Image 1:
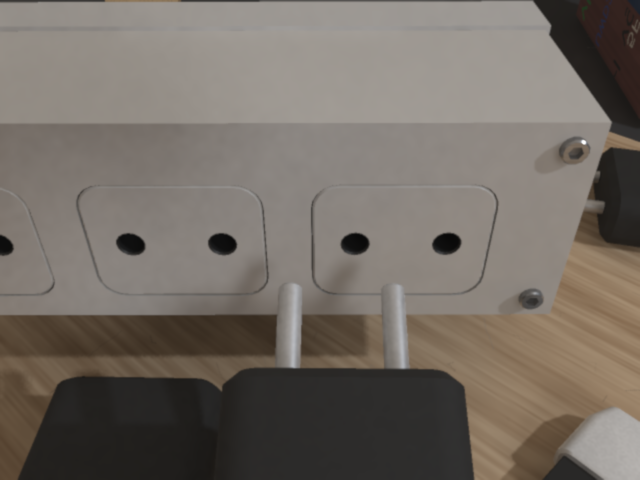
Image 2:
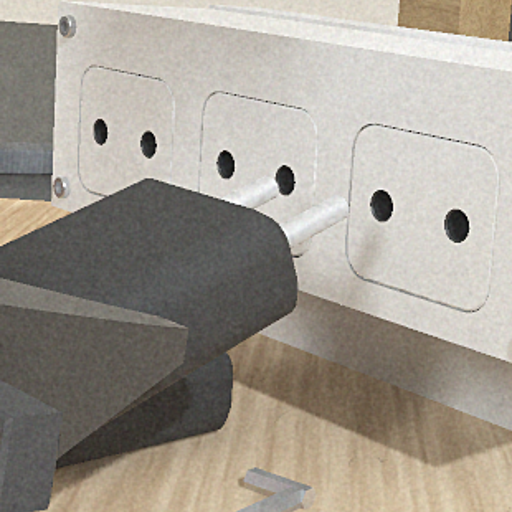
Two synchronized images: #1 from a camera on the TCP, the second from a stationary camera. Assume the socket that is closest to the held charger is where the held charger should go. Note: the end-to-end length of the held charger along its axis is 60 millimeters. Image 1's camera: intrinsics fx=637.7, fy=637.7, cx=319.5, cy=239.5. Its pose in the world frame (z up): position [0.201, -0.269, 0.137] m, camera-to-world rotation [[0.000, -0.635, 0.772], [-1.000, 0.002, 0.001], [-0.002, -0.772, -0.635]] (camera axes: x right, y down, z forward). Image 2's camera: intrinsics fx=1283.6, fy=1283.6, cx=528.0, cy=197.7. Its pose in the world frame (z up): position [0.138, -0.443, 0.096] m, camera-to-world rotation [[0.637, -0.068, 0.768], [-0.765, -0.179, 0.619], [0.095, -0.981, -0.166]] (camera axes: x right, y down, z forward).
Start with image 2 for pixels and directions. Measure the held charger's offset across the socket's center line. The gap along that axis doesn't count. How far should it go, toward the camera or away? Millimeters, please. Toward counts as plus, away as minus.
+12 mm
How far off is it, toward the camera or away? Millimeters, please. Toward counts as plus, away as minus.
-12 mm
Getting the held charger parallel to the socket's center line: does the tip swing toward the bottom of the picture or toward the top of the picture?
down
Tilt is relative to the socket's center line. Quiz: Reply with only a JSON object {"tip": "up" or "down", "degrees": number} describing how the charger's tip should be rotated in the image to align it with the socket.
{"tip": "down", "degrees": 19}
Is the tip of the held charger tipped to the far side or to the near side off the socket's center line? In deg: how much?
near side, 6°
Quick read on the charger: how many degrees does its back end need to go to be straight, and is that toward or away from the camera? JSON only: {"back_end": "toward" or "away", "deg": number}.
{"back_end": "toward", "deg": 6}
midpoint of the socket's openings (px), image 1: (400, 244)
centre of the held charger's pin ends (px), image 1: (341, 286)
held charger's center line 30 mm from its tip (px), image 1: (342, 452)
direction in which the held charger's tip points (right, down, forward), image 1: [0.01, -0.86, 0.51]
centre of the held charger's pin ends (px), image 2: (306, 195)
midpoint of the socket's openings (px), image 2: (418, 215)
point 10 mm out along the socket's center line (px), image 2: (377, 220)
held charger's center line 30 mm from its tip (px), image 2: (166, 269)
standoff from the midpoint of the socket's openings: 15 mm
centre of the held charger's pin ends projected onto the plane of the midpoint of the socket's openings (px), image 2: (370, 189)
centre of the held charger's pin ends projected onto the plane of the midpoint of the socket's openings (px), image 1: (339, 234)
